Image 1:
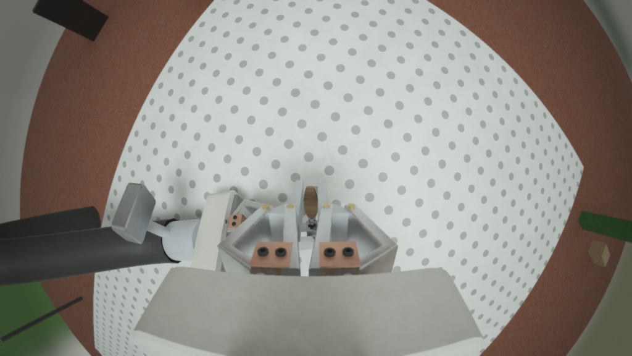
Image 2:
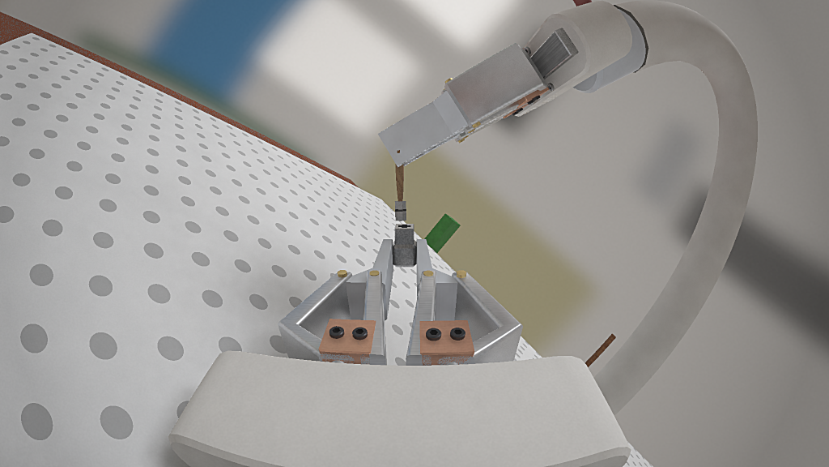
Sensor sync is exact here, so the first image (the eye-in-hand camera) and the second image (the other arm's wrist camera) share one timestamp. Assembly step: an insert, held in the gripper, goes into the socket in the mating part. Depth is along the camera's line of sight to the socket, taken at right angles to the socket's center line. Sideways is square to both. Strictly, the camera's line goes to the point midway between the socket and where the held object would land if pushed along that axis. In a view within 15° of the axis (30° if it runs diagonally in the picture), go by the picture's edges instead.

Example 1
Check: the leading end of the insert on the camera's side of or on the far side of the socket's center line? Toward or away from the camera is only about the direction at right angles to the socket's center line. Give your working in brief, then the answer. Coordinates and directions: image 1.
Image 1: tip at [312, 222], socket at [311, 225]
Image 2: tip at [400, 220], socket at [404, 226]
Let g be the gap along the axis, d the offset away from image 1's camera, and s the offset to the right in image 1
s ≈ 1.6 mm
In image 1 it looks 2.8 mm out along the axis: 0.45 g + 0.89 d - 0.01 s = 2.8
In image 2 it looks 3.3 mm out along the axis: 0.96 g - 0.09 d + 0.25 s = 3.3
Solving: g = 3.2 mm, d = 1.6 mm
Answer: Far side
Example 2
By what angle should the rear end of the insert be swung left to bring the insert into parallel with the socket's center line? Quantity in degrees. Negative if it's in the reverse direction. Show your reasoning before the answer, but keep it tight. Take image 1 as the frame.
Tip at [312, 222]
50 mm back along its center line: [310, 191]
If it were straight, that would be at [300, 193]
The difference has a component of 10.0 px right
At about 1.34 px/mm, that's 10.0 / 1.34 = 7.5 mm
Its rear end leans asin(7.5 / 50) = 9° that way, so its tip points left
Answer: 9
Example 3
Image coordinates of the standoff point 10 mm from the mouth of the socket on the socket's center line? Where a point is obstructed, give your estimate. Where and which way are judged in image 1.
[309, 221]
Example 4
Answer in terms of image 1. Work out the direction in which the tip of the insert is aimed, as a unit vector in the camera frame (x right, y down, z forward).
[0.01, 0.61, 0.79]
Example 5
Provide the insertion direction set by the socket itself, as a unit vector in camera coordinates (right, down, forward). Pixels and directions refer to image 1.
[0.17, 0.59, 0.79]
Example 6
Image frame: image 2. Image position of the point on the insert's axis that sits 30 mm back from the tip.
[399, 169]
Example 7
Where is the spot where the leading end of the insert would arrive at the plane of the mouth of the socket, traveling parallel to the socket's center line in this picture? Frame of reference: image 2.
[401, 225]
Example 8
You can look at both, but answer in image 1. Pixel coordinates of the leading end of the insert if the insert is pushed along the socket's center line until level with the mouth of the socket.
[312, 223]
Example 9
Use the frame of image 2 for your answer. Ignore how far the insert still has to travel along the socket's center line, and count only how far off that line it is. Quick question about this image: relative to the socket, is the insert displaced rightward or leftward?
It's displaced leftward.
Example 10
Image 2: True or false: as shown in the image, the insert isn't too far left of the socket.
False
